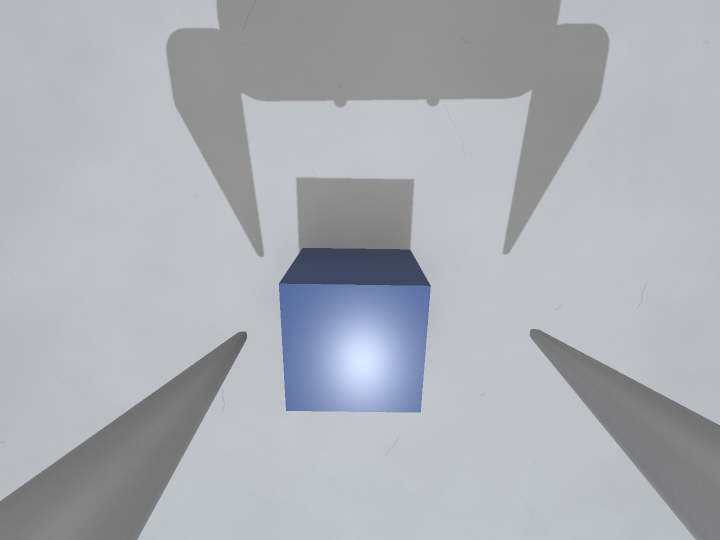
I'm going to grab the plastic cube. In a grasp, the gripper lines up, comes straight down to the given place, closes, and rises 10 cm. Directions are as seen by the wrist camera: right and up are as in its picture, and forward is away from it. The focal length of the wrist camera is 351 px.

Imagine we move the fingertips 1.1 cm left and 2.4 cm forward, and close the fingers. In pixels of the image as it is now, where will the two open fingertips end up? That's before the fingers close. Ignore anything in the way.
(238, 325) and (479, 323)

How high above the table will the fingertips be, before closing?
1.5 cm

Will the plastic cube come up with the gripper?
Yes
